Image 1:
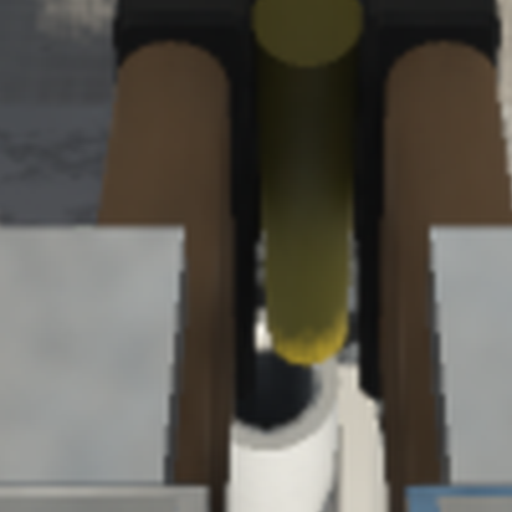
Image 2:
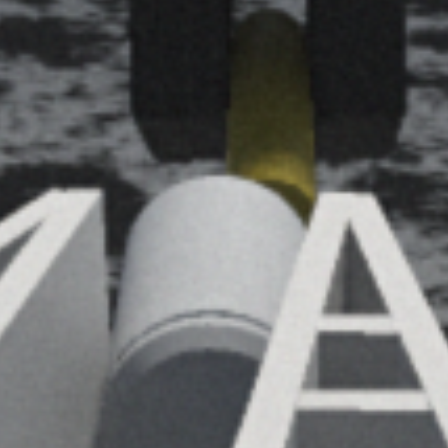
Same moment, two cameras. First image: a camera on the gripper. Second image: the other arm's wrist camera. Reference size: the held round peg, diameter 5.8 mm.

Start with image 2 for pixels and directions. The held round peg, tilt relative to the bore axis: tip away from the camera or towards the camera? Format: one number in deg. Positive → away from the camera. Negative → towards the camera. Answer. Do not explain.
0

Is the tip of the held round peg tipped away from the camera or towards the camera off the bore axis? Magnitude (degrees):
0 deg

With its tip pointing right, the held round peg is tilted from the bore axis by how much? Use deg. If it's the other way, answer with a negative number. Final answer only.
0
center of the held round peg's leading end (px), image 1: (307, 325)
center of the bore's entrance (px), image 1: (267, 378)
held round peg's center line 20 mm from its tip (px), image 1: (307, 206)
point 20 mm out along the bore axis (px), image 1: (262, 273)
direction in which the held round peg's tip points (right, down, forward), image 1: [0.00, 0.60, 0.80]
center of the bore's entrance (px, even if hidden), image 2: (219, 265)
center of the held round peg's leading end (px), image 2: (271, 224)
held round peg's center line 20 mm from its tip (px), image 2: (270, 131)
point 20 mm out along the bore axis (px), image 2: (224, 162)
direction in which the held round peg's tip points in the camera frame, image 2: [0.09, 0.38, -0.92]
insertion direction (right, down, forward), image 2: [0.09, 0.38, -0.92]
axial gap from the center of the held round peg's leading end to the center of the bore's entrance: 9.1 mm
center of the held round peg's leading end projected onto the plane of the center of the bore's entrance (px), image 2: (271, 275)
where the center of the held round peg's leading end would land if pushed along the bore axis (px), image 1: (307, 370)

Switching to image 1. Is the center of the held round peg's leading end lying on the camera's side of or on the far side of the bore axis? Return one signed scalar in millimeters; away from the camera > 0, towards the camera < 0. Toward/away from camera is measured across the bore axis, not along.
0.6

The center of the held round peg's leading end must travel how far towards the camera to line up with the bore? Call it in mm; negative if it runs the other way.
0.6
